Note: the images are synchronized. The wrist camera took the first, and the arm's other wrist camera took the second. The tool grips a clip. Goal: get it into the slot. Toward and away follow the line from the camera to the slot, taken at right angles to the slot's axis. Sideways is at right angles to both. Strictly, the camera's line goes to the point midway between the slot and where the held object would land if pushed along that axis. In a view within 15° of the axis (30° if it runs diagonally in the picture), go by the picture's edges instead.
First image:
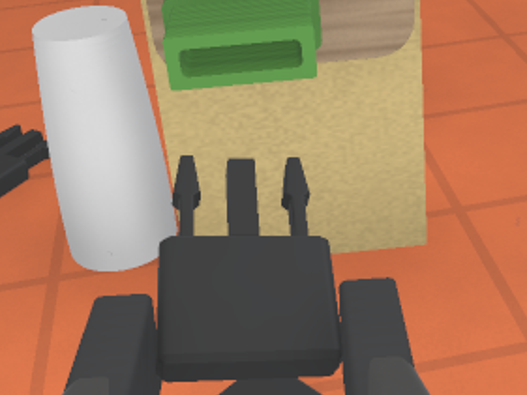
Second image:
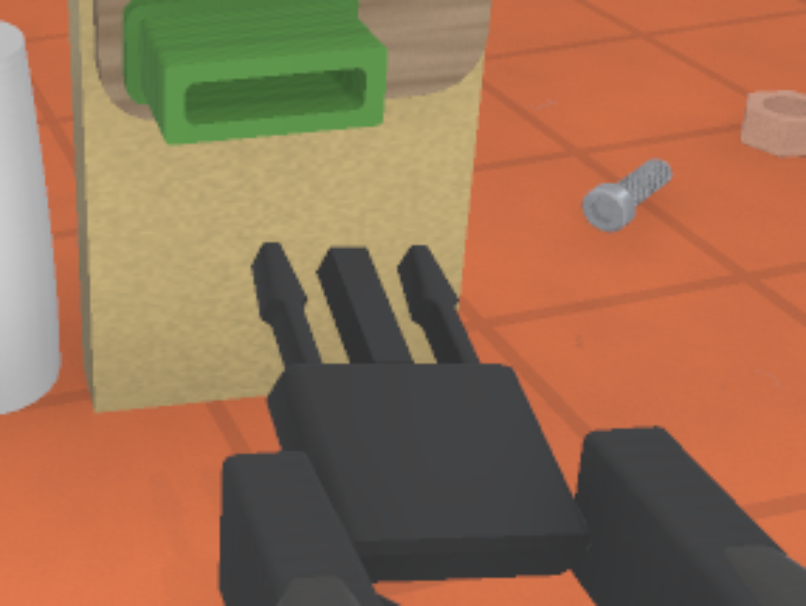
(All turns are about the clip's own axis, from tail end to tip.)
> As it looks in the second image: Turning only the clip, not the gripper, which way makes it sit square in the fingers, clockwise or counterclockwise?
Counterclockwise

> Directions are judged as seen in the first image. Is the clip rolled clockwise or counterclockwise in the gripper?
Clockwise

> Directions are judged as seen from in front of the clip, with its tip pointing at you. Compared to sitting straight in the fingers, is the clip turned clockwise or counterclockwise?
Counterclockwise
